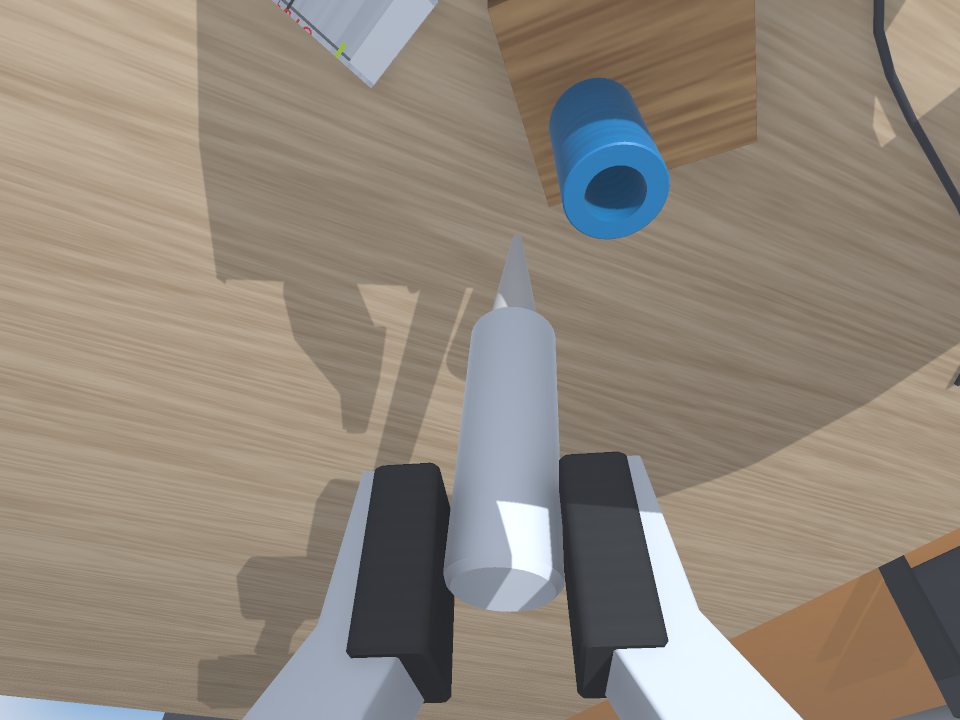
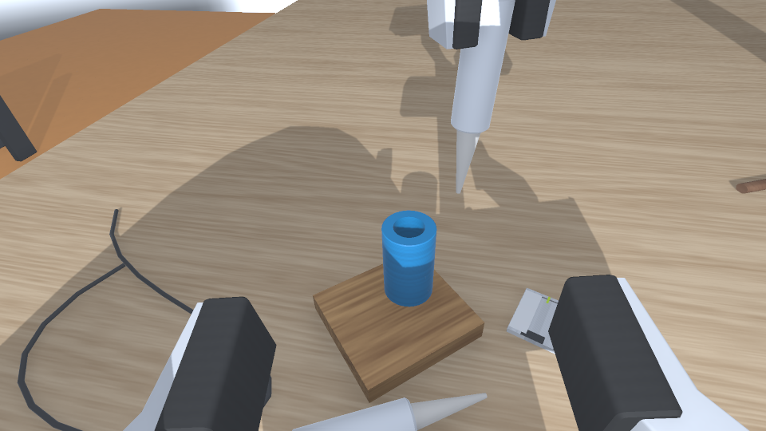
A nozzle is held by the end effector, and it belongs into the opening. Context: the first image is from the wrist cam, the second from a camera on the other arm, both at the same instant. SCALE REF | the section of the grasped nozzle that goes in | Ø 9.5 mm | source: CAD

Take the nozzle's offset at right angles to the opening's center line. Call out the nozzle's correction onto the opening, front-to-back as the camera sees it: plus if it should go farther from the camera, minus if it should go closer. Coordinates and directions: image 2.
-10.4 mm

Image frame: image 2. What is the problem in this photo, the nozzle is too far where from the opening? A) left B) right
B

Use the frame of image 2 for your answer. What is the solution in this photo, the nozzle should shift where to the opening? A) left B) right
A

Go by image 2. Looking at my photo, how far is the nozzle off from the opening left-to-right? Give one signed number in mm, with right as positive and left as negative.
+19.8 mm

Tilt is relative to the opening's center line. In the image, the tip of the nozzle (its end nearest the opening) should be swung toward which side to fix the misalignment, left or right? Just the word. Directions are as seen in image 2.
right
